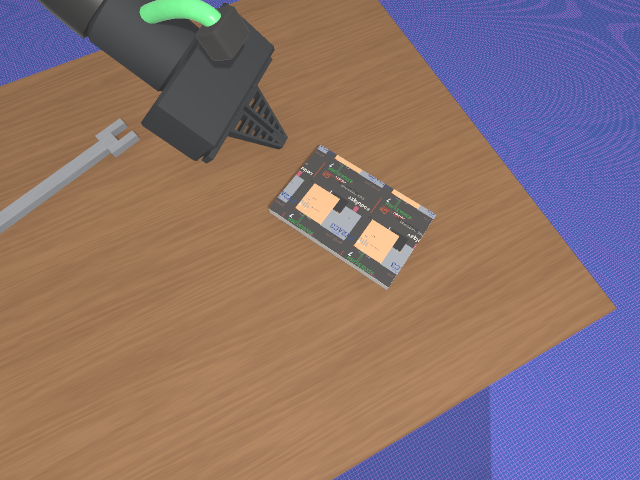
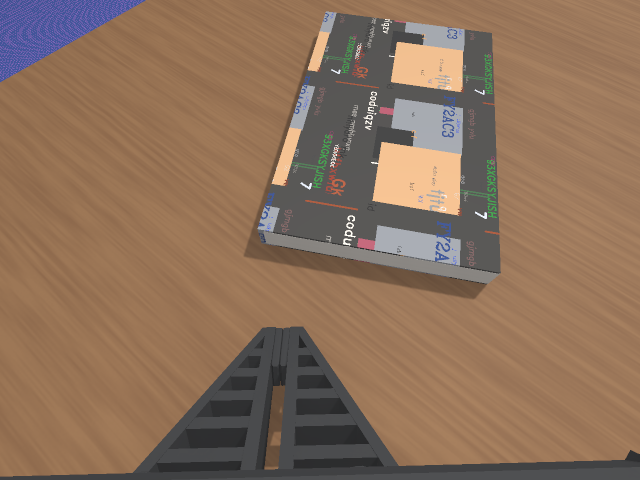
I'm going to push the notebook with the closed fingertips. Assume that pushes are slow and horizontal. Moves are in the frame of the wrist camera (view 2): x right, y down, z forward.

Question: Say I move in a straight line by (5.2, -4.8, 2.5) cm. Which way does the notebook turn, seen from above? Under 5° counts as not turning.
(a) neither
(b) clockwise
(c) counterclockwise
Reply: c

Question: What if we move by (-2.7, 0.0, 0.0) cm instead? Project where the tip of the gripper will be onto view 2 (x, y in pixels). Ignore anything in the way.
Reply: (201, 337)

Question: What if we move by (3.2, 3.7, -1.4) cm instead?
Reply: (386, 475)

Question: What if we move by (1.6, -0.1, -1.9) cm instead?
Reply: (333, 353)

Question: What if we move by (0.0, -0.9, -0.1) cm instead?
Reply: (283, 312)
